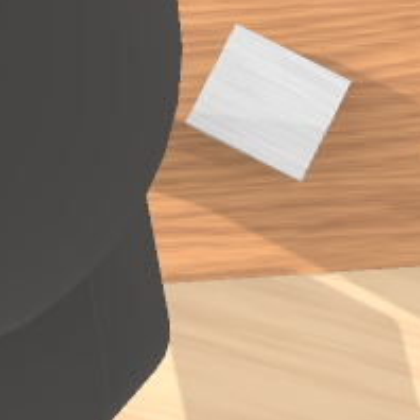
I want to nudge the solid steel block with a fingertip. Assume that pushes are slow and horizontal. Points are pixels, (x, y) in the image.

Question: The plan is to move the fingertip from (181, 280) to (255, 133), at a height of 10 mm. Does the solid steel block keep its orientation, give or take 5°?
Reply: Yes.
